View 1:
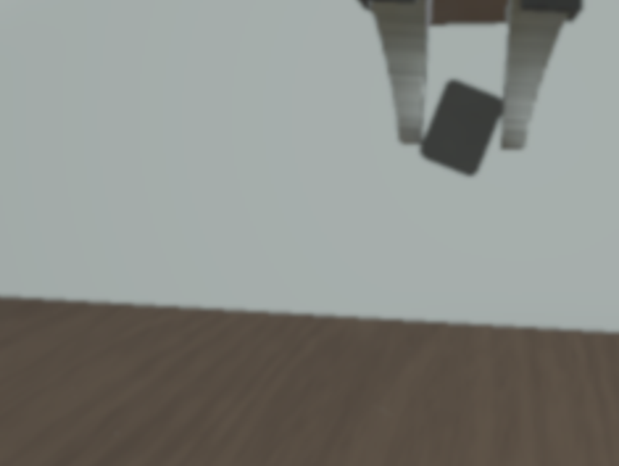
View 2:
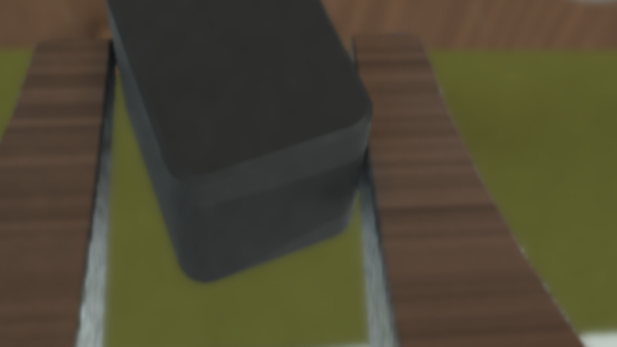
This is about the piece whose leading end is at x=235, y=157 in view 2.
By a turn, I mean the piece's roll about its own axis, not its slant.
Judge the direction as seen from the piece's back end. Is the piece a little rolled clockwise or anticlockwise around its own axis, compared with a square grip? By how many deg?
anticlockwise, 18.7°
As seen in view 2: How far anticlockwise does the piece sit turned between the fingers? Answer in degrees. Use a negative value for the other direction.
18.7
